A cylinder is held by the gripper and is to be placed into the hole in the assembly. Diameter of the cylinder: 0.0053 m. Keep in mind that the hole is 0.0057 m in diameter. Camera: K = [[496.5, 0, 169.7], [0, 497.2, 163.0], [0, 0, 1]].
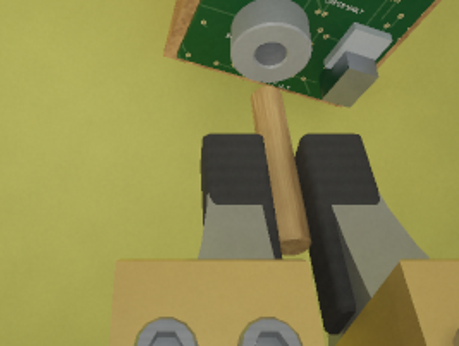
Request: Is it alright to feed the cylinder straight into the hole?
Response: Not yet. Swing the cylinder's back end 5.1 deg left and 3.0 deg farther from the camera, pivoting on its tip. Move the cylinder 1.2 mm right. Then slide it straight in.

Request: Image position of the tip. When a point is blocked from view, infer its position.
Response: [265, 95]

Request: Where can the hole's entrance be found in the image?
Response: [270, 55]

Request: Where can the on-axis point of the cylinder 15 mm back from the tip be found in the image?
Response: [277, 165]

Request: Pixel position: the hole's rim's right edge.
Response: [286, 54]

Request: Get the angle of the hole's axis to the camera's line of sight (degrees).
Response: 43.0

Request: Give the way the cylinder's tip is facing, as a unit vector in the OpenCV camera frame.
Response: [0.00, -0.78, 0.63]

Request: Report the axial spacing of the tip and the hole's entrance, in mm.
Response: 9.9

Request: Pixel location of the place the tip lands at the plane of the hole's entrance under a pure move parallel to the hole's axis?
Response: [263, 55]
